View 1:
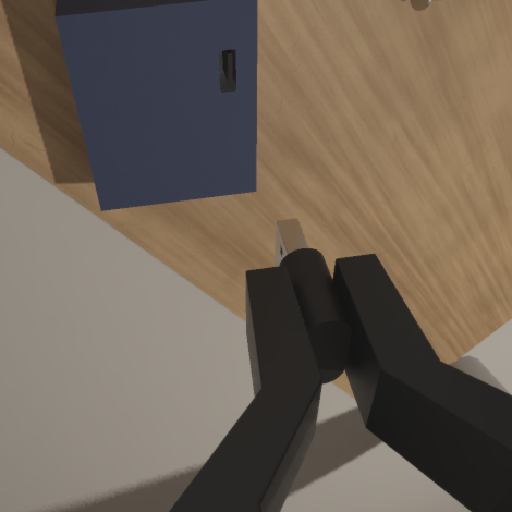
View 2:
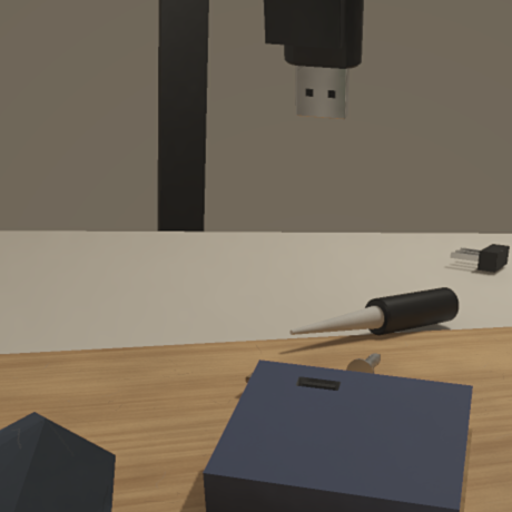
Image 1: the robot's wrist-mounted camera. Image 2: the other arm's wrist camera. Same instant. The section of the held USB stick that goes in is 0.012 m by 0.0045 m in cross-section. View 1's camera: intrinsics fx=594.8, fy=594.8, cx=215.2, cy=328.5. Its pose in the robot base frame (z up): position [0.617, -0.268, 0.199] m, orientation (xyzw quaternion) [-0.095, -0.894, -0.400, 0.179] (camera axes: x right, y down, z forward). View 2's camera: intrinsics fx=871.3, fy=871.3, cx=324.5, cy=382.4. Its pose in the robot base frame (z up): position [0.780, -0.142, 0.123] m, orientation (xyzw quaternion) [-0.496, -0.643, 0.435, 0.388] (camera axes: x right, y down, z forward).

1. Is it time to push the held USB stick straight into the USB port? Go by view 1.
Yes. It's lined up and straight, so slide it straight in.
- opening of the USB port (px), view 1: [227, 71]
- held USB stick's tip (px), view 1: [285, 241]
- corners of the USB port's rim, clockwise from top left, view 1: [218, 51], [235, 49], [236, 91], [220, 92]
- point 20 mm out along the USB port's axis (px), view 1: [239, 105]
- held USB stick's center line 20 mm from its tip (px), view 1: [309, 311]
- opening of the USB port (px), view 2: [318, 383]
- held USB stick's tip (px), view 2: [322, 115]
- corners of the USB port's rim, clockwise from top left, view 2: [299, 376], [341, 381], [338, 391], [295, 385]
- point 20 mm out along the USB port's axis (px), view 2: [319, 323]
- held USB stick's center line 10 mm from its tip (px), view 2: [322, 72]
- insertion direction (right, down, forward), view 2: [-0.02, 0.83, 0.55]
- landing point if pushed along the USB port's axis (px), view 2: [318, 383]
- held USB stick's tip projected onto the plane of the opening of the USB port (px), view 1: [227, 71]
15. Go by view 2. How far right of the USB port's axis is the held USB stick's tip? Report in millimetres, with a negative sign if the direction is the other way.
0.0
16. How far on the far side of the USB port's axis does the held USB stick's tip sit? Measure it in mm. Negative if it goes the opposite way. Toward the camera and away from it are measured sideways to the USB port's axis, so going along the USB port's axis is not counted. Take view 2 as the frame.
0.0
